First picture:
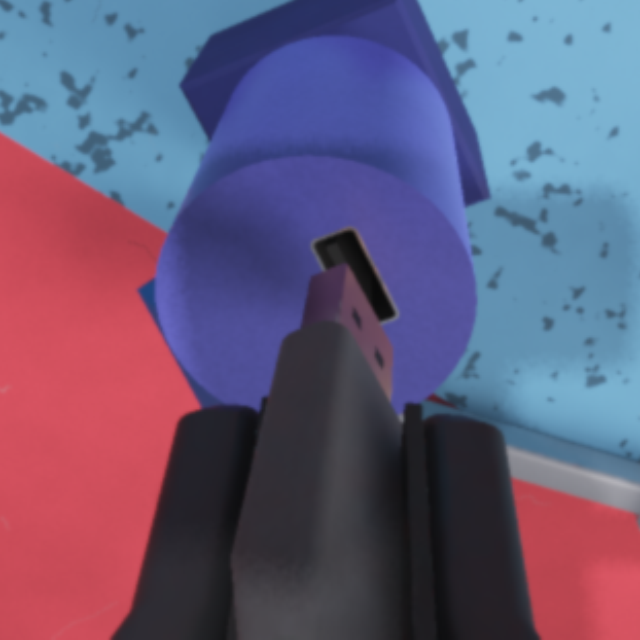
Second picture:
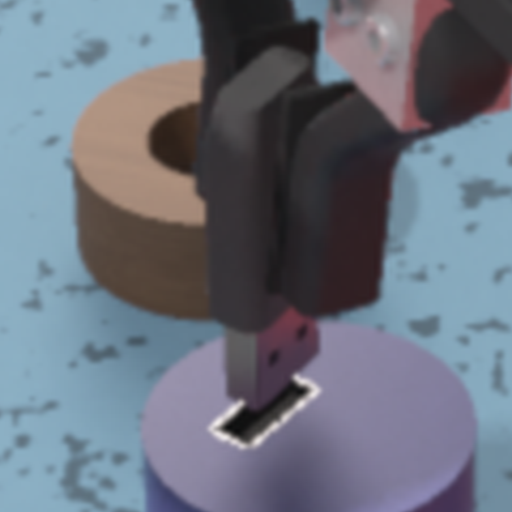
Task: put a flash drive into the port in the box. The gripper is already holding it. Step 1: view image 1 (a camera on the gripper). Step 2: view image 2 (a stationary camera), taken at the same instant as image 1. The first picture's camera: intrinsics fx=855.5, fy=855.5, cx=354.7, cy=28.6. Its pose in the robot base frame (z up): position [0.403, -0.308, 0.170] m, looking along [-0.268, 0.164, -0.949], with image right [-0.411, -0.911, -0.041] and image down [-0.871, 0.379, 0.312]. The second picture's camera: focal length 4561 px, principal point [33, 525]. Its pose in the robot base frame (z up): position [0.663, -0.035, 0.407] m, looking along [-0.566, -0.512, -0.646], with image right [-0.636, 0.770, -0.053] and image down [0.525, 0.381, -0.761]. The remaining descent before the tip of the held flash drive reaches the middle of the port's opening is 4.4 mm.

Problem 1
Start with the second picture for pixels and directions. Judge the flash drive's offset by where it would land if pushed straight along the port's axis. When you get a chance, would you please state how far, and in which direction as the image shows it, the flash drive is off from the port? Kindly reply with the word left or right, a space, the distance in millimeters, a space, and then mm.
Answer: right 1 mm
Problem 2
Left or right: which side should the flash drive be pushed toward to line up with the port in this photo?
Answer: left
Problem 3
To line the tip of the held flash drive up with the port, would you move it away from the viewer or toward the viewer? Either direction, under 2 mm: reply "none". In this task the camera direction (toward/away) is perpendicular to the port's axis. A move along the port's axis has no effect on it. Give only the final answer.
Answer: none
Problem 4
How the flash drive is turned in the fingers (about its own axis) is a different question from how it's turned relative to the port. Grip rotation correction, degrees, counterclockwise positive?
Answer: -28°
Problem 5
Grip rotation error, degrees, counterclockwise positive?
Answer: +28°
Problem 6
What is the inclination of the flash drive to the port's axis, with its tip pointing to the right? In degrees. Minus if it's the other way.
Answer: 0
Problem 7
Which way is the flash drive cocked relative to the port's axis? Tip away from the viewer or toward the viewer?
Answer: Away
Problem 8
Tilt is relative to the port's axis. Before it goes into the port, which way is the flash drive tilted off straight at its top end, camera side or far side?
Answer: Camera side
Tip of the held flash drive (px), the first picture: [352, 312]
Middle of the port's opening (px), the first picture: [355, 279]
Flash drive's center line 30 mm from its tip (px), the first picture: [324, 552]
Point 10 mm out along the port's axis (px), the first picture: [351, 337]
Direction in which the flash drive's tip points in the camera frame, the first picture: [0.07, -0.29, 0.95]
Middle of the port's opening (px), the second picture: [264, 409]
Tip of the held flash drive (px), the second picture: [272, 376]
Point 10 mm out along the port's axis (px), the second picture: [262, 339]
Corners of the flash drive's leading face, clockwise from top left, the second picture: [224, 398], [287, 340], [320, 354], [257, 413]
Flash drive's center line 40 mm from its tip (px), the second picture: [264, 86]
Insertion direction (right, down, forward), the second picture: [0.05, 0.76, 0.65]
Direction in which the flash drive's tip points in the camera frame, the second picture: [0.06, 0.74, 0.67]
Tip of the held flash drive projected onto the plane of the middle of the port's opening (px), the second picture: [273, 407]
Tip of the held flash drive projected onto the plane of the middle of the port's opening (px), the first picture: [354, 287]
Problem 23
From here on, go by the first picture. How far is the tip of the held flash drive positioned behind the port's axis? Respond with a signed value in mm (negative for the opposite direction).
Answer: +1
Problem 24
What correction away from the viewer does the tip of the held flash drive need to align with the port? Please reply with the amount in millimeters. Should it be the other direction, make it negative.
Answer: -1
